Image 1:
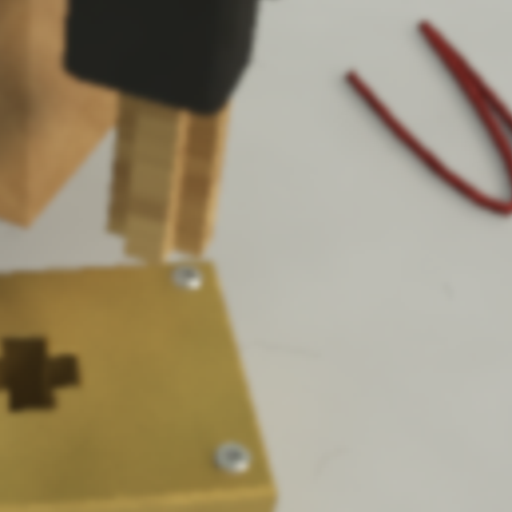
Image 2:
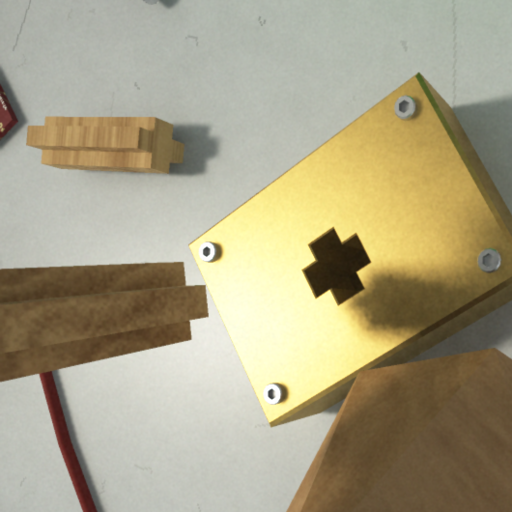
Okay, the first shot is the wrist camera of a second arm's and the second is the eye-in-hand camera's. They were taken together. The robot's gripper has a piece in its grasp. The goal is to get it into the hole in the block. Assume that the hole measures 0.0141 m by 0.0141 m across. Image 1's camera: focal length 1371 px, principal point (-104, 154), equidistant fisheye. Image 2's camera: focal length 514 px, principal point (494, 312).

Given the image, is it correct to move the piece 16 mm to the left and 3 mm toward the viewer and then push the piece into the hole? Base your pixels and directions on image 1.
No. Tilt the piece's tail end 8° toward the viewer, pivoting on its tip. Turn it 30° anticlockwise, as seen from its tail end. Then make that move, and push it straight in.
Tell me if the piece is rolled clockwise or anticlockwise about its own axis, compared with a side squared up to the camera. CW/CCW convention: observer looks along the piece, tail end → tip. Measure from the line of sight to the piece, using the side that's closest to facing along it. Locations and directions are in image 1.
Clockwise
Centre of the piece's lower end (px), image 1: (159, 235)
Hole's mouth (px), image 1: (27, 371)
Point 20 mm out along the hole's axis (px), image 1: (30, 265)
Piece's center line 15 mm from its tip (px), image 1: (171, 132)
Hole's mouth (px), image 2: (335, 266)
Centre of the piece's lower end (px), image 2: (175, 301)
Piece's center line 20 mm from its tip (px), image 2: (41, 318)
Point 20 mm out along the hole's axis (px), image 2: (266, 254)
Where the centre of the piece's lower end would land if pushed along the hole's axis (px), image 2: (275, 305)
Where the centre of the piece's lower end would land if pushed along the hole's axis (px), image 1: (145, 365)
